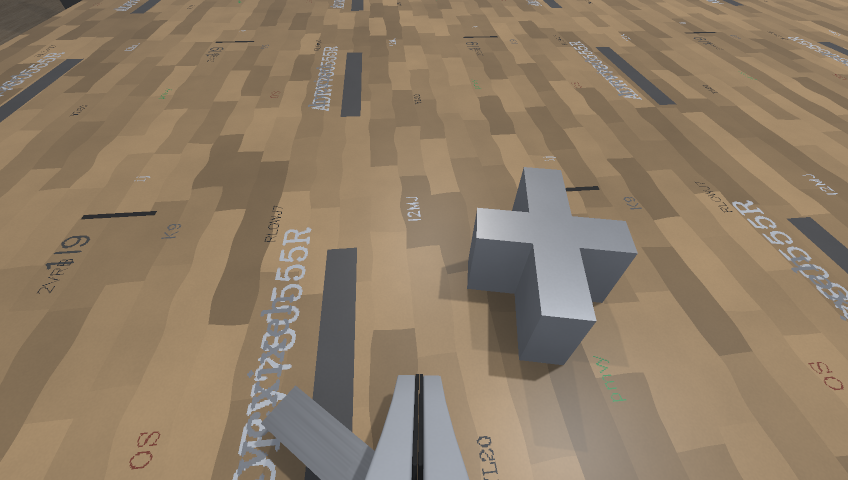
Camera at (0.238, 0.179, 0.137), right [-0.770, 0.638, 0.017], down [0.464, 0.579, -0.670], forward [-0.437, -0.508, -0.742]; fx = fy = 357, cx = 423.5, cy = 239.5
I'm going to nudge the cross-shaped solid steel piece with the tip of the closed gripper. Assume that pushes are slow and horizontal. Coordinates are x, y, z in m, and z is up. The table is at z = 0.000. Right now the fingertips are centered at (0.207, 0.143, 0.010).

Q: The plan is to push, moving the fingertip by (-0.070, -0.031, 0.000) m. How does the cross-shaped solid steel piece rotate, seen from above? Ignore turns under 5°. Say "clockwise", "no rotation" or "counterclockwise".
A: clockwise
